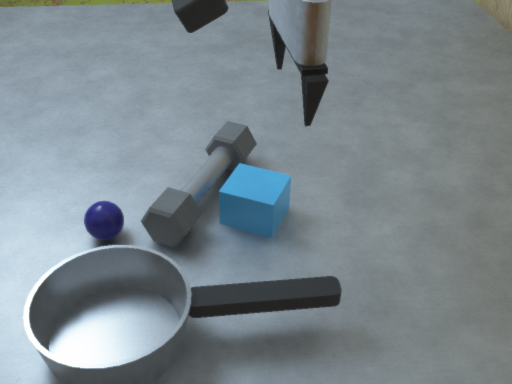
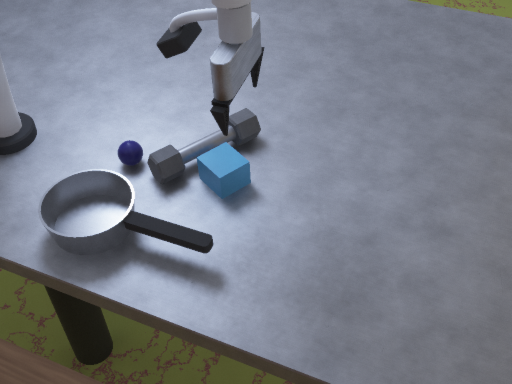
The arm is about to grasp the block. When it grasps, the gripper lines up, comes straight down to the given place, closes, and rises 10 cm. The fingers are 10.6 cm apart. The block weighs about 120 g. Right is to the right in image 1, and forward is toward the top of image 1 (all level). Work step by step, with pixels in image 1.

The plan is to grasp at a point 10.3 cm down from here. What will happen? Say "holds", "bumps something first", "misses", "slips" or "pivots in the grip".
Open fingertips: [276, 155] and [300, 215]
Their height above the table: 3.7 cm
Way in: clear.
The fingers overlap it by 0.5 cm from their tips.
They meet a corner or a slope.
That's too steep for friction to hold.
Answer: slips
